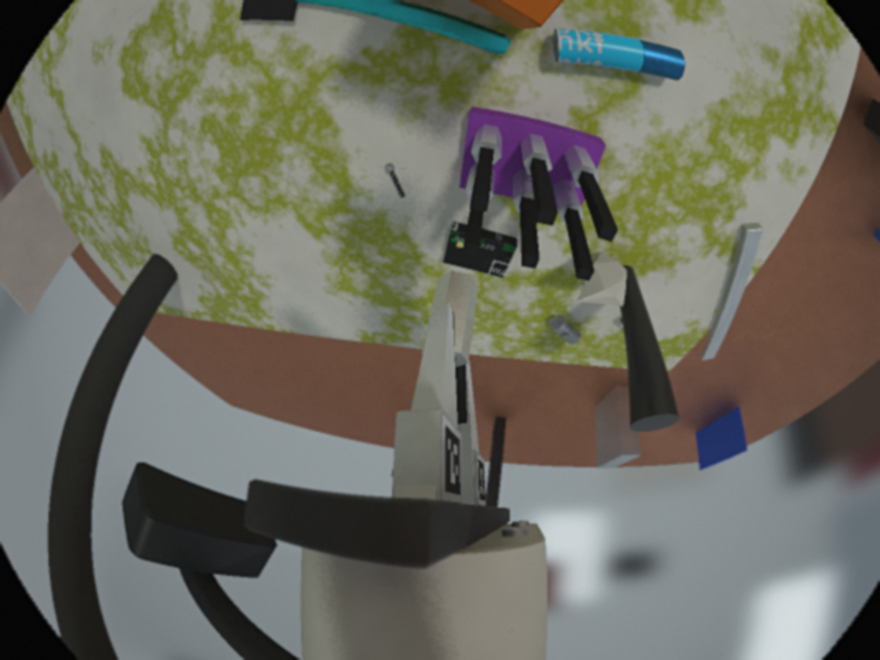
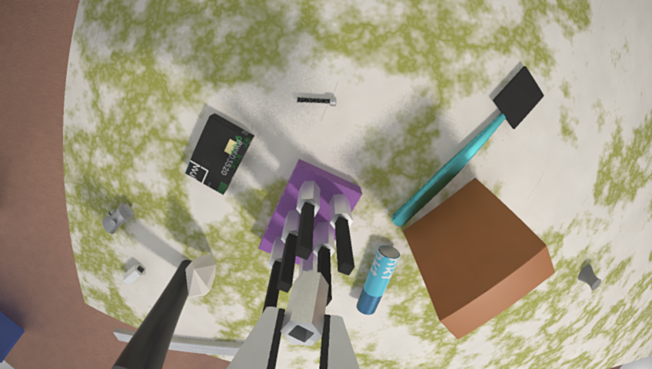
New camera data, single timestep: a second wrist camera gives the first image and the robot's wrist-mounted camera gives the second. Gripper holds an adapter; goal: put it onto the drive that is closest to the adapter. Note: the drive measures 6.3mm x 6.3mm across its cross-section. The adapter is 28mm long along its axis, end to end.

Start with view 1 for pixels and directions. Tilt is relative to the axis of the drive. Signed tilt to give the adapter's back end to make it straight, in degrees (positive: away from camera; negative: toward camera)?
-6°

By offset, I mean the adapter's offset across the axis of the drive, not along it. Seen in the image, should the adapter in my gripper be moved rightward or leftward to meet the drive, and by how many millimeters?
Rightward, 2 mm

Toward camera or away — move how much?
4 mm away from the camera.

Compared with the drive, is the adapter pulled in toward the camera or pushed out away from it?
Pulled in

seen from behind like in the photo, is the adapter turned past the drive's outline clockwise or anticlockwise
clockwise

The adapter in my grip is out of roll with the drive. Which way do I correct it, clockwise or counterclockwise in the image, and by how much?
Counterclockwise, by 7°.
